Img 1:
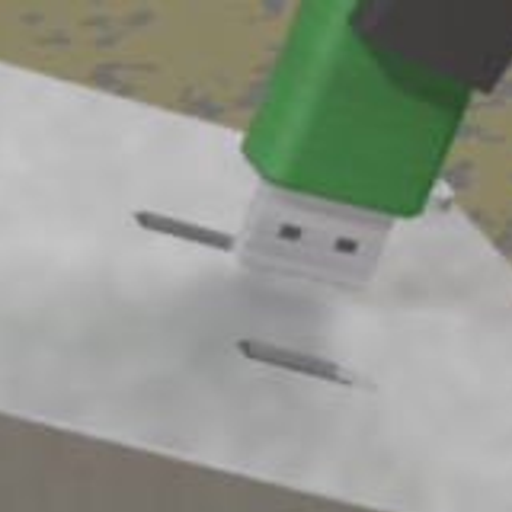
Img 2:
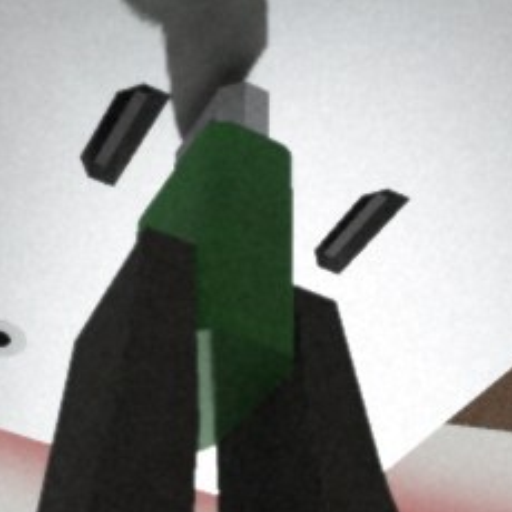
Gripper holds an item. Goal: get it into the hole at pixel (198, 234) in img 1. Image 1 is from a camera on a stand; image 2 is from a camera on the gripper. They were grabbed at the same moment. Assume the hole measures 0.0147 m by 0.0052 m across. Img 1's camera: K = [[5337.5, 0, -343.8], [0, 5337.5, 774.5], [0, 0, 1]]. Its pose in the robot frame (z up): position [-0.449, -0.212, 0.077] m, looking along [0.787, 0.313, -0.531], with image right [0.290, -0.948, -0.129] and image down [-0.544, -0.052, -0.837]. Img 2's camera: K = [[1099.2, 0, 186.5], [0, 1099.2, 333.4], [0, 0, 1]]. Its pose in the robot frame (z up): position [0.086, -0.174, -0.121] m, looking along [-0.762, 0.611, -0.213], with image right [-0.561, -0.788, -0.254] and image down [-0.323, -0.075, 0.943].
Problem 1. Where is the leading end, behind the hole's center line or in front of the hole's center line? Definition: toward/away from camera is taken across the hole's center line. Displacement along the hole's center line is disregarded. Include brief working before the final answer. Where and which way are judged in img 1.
Img 1: leading end at (293, 269), hole at (198, 234)
Img 2: leading end at (215, 127), hole at (119, 134)
Let g be the gap along the axis, d the offset away from img 1's camera, and s the offset to the right in img 1
s ≈ 9.9 mm
In img 1 it looks 0.7 mm out along the axis: 0.96 g + 0.27 d = 0.7
In img 2 it looks -1.9 mm out along the axis: 0.65 g - 0.56 d - 0.51 s = -1.9
Solving: g = 1.7 mm, d = -3.6 mm
Answer: in front
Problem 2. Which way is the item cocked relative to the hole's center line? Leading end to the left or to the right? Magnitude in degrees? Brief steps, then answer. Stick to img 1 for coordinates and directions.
Leading end at (293, 269)
20 mm back along its center line: (371, 82)
If it were straight, that would be at (378, 84)
The difference has a component of 6.9 px to the left
At about 10.45 px/mm, that's 6.9 / 10.45 = 0.7 mm
Its tail end leans asin(0.7 / 20) = 2° that way, so its leading end points to the right
Answer: right, 2 degrees
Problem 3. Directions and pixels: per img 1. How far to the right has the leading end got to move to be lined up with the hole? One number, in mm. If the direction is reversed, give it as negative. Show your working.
Leading end at (293, 269), hole at (198, 234)
Gap along the axis ≈ 1.7 mm
Pushed straight in, it lands at (286, 284)
Its miss has a component of 101.2 px to the right
Scale that way ≈ 10.23 px/mm
Offset = 101.2 / 10.23 = 9.9 mm
Answer: -9.9
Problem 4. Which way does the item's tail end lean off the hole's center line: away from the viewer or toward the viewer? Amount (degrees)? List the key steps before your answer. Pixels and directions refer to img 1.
Leading end at (293, 269)
20 mm back along its center line: (371, 82)
If it were straight, that would be at (378, 84)
The difference has a component of 0.8 px toward the viewer
At about 2.43 px/mm, that's 0.8 / 2.43 = 0.3 mm
Its tail end leans asin(0.3 / 20) = 1° that way, so its leading end points away from the viewer
Answer: toward, 1 degree
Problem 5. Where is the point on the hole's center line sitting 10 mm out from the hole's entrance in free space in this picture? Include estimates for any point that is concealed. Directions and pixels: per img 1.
(239, 143)
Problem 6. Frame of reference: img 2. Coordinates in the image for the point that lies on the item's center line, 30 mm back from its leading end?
(202, 361)
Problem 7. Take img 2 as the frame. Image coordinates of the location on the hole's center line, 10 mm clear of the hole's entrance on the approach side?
(112, 199)
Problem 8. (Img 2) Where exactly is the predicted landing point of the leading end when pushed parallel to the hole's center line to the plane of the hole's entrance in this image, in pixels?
(216, 117)
